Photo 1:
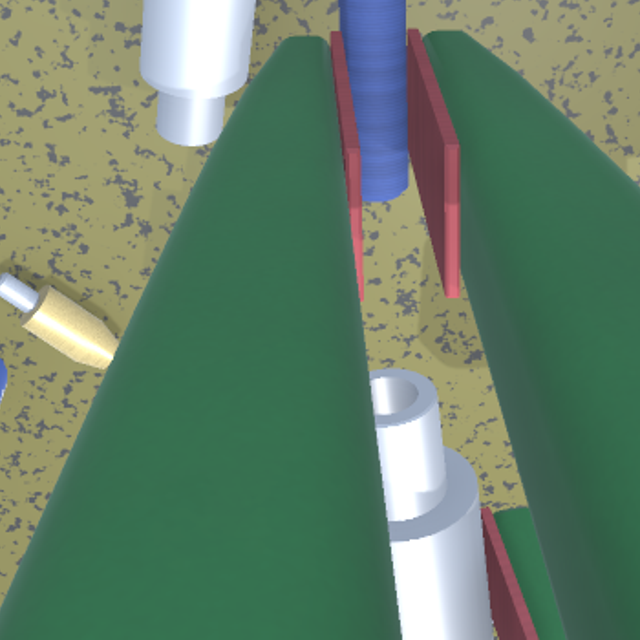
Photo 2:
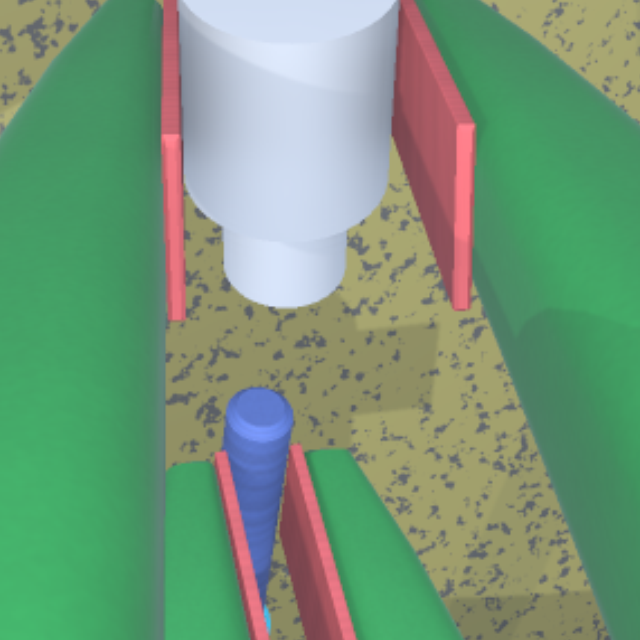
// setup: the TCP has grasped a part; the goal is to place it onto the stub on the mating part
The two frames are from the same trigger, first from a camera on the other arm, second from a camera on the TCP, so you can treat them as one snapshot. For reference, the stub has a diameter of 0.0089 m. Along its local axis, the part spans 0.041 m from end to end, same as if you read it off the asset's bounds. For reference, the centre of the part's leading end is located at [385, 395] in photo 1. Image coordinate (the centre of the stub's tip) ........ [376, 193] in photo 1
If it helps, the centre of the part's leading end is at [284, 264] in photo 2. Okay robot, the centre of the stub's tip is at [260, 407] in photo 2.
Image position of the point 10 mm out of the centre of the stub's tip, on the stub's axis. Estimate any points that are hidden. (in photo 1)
[378, 260]

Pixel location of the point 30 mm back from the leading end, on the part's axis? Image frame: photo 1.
[407, 577]

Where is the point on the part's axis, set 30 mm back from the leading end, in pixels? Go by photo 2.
[287, 64]

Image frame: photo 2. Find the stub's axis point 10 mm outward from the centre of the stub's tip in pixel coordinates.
[267, 355]

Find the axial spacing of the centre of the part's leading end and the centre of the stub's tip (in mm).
29.1 mm

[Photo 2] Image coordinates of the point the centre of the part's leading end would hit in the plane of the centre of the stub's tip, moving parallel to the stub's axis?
[262, 425]

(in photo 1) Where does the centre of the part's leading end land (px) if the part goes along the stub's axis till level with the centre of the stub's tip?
[381, 201]

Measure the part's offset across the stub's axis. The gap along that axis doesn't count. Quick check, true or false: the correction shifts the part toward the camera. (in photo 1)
False

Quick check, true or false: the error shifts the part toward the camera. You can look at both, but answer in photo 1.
True

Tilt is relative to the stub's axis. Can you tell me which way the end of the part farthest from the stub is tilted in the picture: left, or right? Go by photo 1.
Right

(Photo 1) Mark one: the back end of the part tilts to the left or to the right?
right

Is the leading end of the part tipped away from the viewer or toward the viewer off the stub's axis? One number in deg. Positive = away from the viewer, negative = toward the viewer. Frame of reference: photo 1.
-1
